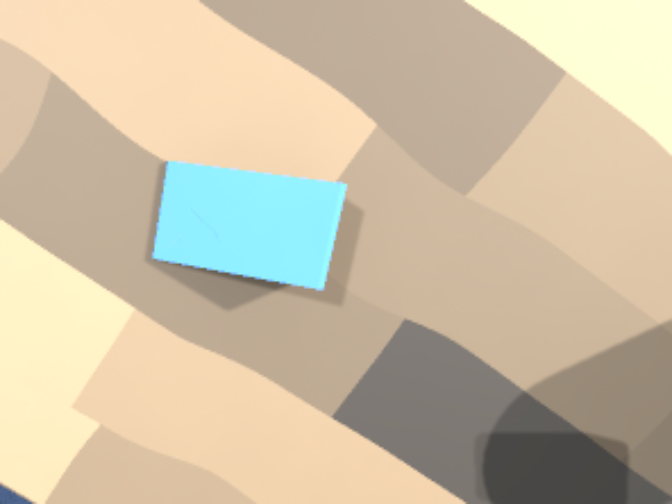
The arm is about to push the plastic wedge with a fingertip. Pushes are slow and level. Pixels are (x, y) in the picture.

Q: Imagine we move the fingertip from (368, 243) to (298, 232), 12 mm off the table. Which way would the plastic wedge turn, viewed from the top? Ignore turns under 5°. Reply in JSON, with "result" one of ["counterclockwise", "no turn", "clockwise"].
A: {"result": "no turn"}
